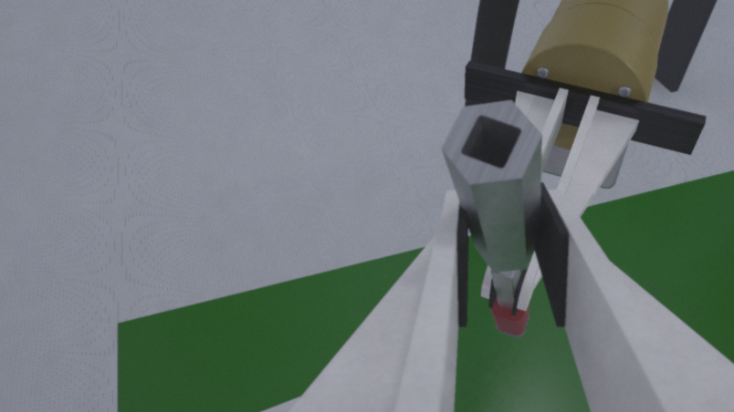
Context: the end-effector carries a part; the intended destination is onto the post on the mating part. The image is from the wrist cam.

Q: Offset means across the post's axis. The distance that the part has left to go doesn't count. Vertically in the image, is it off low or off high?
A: Low

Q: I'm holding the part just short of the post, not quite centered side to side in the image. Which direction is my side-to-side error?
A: Rightward.

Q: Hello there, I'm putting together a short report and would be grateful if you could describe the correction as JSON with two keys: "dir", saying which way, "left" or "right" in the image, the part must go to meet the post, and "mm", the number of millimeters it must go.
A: {"dir": "left", "mm": 1.4}

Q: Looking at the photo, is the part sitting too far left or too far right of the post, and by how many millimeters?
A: Too far right, 1.4 mm

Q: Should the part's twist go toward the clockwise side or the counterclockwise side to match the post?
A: counterclockwise
